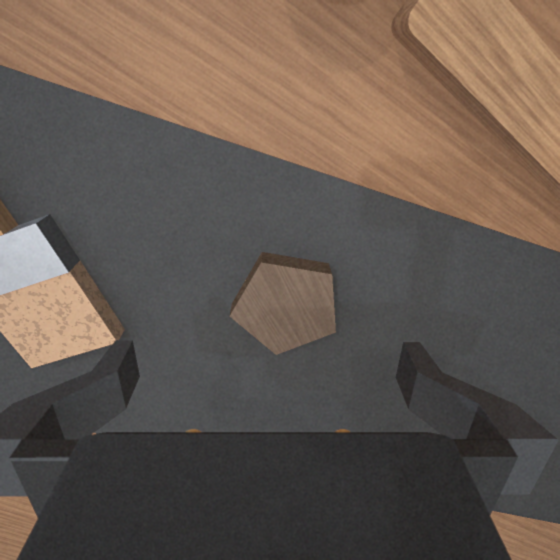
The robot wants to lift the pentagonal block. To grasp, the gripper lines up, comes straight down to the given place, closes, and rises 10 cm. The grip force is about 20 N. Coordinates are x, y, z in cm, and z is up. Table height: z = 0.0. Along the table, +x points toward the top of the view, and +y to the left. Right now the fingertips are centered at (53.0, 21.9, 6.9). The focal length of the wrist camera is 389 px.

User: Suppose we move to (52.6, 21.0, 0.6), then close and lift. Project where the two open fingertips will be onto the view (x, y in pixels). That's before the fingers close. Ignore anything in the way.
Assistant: (192, 282) and (378, 283)

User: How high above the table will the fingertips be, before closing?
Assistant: 0.6 cm

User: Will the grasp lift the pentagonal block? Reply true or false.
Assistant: true

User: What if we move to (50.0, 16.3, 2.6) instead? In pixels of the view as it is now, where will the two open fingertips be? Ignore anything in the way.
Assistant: (286, 347) and (474, 348)

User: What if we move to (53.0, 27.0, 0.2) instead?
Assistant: (75, 273) and (262, 275)

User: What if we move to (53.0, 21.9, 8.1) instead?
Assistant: (125, 381) and (408, 382)

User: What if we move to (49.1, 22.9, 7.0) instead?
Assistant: (126, 435) and (360, 435)

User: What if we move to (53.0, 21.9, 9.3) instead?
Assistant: (112, 410) and (421, 410)

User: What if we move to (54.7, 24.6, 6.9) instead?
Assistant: (44, 319) and (326, 321)
